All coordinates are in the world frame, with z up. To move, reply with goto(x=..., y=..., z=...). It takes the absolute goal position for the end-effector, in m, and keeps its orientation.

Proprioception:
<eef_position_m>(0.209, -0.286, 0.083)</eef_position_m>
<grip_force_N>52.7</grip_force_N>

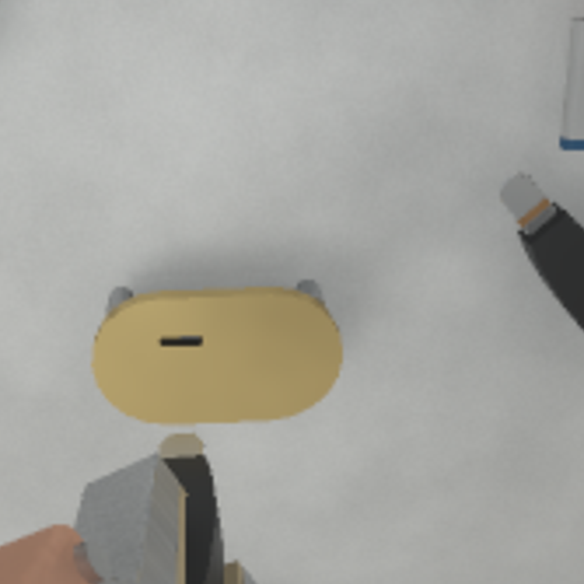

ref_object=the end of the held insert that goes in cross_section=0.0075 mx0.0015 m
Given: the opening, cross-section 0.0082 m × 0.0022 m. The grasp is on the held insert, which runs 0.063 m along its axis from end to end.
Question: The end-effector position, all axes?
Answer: (0.209, -0.286, 0.083)
